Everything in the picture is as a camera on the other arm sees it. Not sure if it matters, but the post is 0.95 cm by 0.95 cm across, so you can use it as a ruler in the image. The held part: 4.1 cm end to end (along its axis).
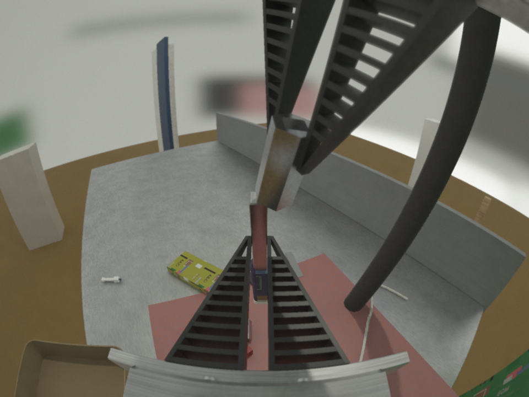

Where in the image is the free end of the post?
(258, 197)
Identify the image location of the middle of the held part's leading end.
(273, 196)
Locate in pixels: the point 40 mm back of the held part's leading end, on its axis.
(295, 125)
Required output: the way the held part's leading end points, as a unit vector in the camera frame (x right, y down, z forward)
[-0.19, 0.69, 0.70]
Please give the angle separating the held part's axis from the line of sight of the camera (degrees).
47°
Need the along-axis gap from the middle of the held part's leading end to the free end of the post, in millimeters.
2.9 mm
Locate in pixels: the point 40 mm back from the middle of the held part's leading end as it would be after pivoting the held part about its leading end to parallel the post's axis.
(275, 122)
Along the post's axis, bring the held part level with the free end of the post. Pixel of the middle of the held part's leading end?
(273, 200)
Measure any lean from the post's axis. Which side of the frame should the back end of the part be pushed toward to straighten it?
Left
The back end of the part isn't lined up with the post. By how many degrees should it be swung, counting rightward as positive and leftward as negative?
-11°
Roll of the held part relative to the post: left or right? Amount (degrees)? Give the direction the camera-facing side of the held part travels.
Right, 6°
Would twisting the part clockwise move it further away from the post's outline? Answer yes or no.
No
